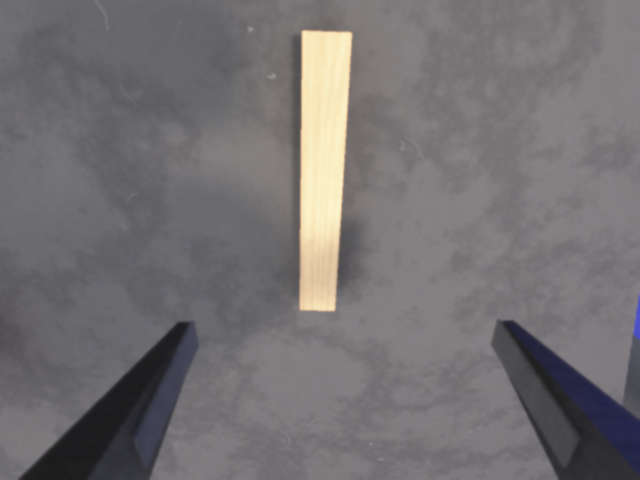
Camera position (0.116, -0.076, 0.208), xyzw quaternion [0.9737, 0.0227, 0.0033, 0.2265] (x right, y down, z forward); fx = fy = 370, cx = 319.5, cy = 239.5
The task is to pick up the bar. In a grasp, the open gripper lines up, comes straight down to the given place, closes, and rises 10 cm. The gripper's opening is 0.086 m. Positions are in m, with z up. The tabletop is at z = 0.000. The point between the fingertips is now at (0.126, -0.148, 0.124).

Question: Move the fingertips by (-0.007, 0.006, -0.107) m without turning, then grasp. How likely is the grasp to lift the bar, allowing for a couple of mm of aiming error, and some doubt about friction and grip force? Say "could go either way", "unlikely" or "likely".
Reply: likely

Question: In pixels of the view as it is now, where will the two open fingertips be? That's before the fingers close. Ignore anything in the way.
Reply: (242, 192) and (400, 191)

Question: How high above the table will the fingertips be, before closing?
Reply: 0.017 m
